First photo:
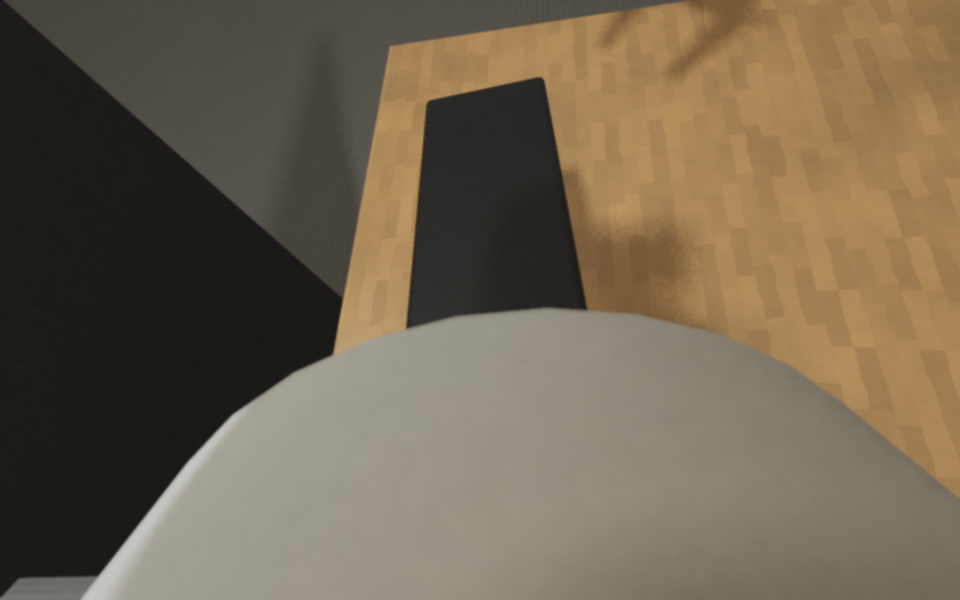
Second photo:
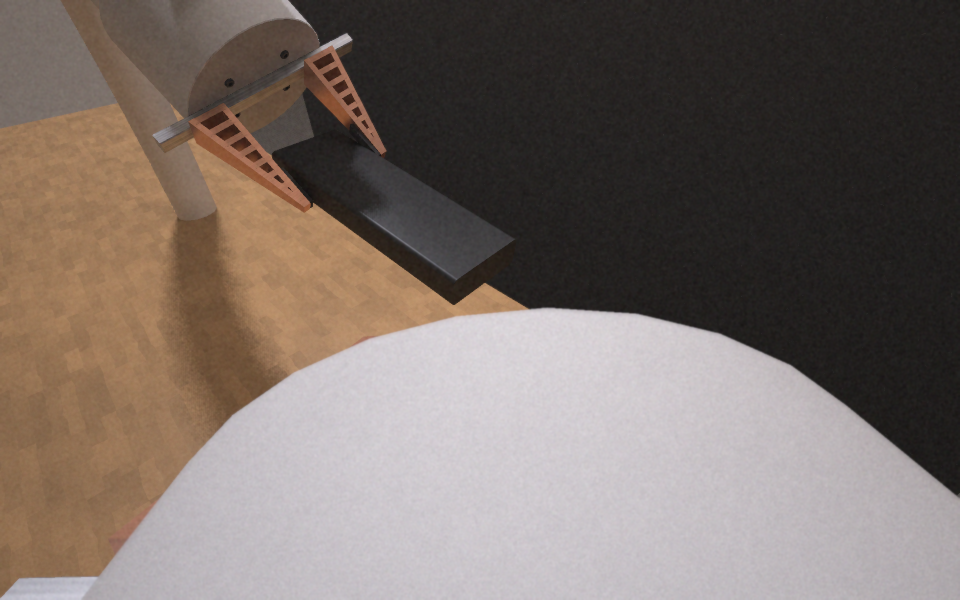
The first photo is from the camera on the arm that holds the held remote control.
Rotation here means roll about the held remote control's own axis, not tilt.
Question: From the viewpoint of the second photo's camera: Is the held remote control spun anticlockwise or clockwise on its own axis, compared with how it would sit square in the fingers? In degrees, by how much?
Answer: Clockwise, 12°
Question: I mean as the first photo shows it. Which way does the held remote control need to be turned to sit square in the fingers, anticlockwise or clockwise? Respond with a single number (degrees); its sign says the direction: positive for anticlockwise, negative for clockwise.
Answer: -12
